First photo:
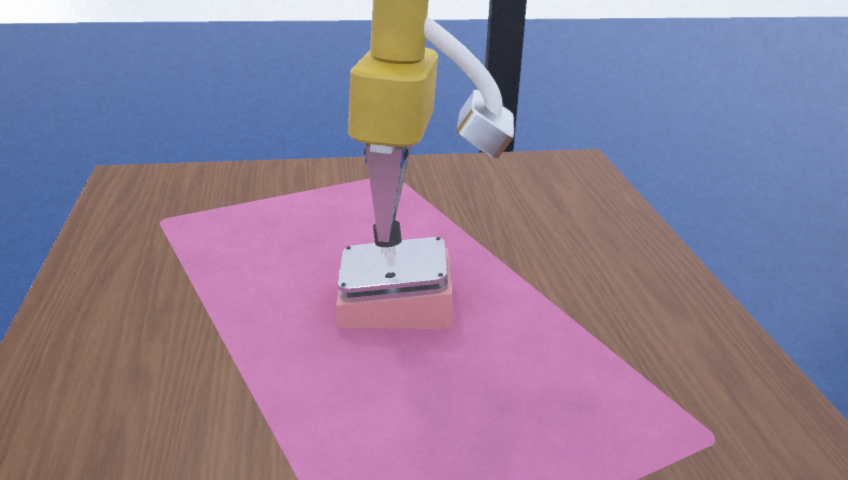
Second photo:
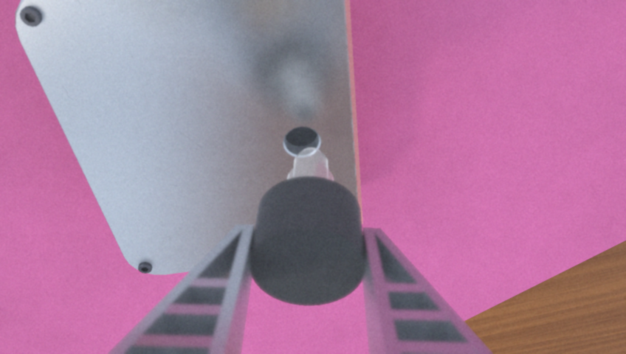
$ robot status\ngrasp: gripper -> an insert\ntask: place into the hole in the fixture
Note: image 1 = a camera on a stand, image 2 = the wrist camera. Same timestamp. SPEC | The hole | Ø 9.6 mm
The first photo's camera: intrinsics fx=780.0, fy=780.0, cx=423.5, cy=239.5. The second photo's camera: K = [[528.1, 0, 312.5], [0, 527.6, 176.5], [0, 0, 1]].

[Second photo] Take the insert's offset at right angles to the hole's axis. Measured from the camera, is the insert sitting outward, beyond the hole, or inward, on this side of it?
Inward
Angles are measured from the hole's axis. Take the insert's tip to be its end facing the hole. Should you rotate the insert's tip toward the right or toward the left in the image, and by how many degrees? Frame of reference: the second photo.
Toward the left, 6°
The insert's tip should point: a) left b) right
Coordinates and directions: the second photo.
a
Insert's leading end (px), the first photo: (391, 265)
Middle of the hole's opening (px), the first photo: (390, 275)
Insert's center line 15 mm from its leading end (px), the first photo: (389, 249)
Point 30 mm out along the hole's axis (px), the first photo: (385, 245)
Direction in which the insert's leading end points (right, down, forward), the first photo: [0.10, 0.91, 0.39]
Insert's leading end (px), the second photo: (311, 156)
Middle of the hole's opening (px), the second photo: (302, 142)
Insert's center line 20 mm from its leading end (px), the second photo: (309, 208)
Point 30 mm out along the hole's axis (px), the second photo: (310, 216)
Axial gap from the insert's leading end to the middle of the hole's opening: 10.5 mm
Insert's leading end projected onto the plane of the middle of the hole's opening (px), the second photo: (308, 133)
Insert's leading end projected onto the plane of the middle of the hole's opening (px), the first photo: (393, 275)
